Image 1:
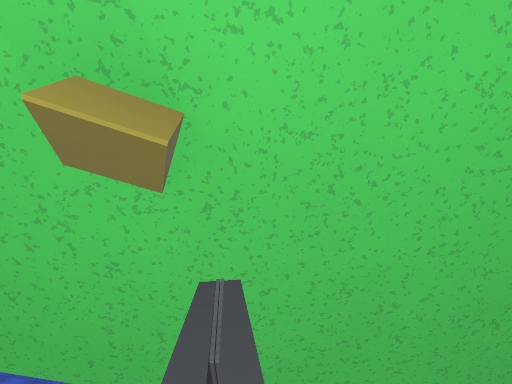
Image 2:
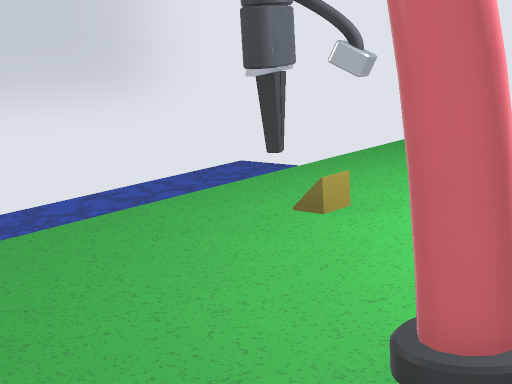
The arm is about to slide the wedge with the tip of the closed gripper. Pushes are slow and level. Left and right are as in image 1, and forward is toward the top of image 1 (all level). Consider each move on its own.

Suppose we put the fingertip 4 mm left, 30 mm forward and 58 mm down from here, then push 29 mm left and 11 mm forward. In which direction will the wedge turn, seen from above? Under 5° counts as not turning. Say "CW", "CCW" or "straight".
CCW

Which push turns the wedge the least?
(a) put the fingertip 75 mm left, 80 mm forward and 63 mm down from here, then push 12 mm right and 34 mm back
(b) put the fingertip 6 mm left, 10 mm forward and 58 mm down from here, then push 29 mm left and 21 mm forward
(b)

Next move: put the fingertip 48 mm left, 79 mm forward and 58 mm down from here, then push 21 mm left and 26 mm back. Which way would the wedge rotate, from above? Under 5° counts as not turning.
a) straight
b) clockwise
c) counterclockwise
c

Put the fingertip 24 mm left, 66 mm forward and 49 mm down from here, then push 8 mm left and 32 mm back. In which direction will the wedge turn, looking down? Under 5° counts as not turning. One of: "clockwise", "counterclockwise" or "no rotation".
clockwise

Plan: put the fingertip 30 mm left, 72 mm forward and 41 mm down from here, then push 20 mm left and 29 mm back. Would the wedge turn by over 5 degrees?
Yes.

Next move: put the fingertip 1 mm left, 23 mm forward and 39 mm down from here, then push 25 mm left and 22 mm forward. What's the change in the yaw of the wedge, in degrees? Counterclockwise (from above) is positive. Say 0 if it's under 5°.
24

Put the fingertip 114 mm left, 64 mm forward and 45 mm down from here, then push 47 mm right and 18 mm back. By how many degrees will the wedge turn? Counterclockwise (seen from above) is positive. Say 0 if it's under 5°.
0

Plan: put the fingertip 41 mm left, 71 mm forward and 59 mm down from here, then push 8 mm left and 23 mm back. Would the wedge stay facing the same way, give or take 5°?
No
